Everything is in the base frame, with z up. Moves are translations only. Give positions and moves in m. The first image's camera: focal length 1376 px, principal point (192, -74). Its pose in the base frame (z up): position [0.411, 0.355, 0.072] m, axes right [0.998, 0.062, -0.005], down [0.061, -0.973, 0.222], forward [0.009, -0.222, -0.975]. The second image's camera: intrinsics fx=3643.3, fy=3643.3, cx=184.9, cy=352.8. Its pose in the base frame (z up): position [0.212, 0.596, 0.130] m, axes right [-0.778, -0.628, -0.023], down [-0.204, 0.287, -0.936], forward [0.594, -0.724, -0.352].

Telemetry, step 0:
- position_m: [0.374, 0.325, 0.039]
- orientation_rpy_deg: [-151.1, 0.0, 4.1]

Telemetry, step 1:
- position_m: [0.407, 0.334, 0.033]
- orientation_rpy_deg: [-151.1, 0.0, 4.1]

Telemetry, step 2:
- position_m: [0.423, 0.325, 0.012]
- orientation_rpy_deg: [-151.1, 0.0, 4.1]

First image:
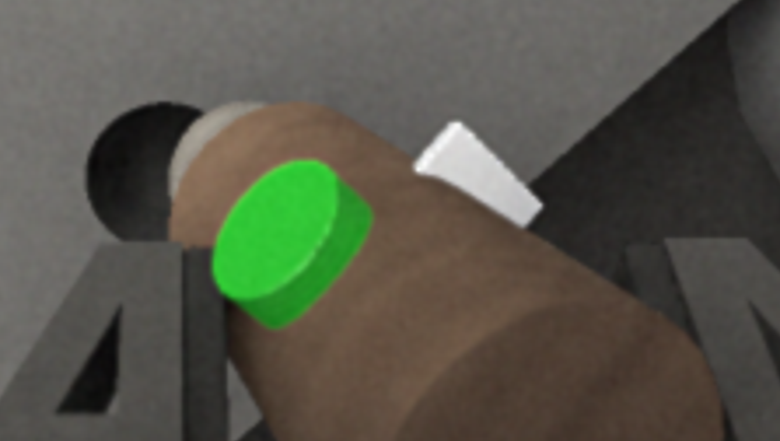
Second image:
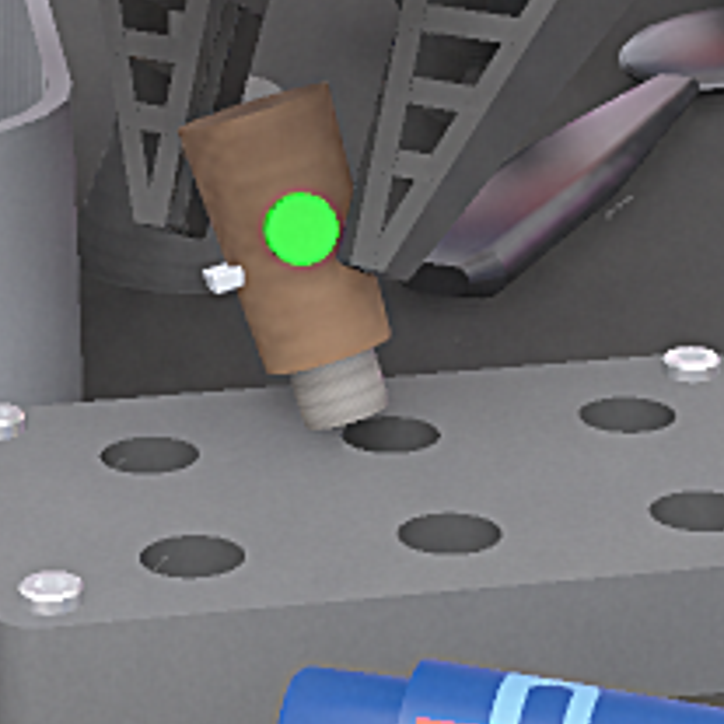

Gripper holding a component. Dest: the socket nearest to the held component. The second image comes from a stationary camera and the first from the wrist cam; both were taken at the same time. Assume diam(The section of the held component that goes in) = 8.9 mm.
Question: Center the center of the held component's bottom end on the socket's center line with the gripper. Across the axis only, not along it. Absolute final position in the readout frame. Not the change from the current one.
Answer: [0.419, 0.323, 0.012]

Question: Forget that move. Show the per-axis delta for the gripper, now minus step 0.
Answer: [0.049, 0.000, -0.027]

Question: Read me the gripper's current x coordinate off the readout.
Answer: 0.423 m

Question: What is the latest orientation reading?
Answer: [-151.1, 0.0, 4.1]
